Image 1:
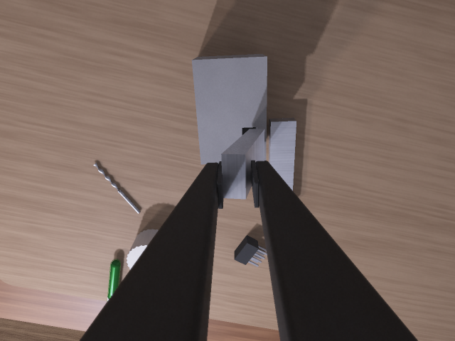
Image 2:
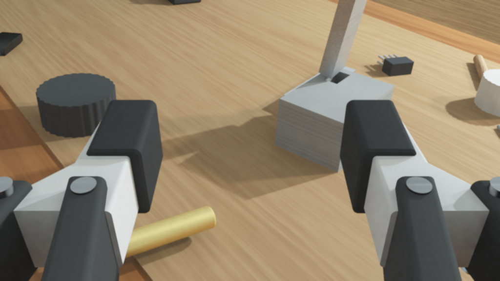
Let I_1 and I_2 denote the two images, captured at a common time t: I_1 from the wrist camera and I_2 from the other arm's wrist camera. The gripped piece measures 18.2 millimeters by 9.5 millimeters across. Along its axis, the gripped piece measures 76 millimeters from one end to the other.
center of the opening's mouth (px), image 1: [249, 141]
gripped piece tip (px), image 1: [257, 143]
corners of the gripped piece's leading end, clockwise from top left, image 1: [249, 128], [264, 128], [264, 157], [249, 156]
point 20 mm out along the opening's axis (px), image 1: [251, 152]
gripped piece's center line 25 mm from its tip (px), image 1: [251, 151]
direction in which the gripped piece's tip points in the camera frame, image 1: [0.22, -0.26, 0.94]
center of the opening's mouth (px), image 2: [337, 77]
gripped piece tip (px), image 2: [331, 69]
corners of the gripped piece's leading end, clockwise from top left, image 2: [318, 72], [332, 60], [345, 66], [330, 79]
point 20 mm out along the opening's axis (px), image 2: [342, 47]
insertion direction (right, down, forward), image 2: [-0.06, 0.84, 0.53]
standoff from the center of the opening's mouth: 4 mm
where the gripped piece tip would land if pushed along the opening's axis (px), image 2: [331, 75]
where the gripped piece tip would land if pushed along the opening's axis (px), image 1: [256, 141]

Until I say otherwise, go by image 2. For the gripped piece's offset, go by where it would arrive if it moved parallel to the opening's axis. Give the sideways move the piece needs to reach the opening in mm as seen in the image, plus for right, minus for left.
+4 mm

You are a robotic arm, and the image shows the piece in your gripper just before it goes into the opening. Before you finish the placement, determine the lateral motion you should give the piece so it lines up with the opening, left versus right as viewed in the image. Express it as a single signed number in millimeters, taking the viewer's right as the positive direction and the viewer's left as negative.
+4 mm

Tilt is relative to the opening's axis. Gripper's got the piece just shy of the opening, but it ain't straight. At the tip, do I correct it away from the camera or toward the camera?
Toward

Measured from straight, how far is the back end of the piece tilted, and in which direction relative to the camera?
13°, toward the camera

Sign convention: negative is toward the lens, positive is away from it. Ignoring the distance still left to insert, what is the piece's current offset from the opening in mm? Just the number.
2

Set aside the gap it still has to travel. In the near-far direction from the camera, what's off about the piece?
It's too far from the camera.

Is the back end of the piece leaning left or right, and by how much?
Right, 6°

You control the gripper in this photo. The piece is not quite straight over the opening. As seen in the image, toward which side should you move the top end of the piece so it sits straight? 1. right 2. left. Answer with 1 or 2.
2

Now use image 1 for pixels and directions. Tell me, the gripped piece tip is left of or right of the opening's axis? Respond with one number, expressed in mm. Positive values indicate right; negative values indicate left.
4

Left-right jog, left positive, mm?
4 mm
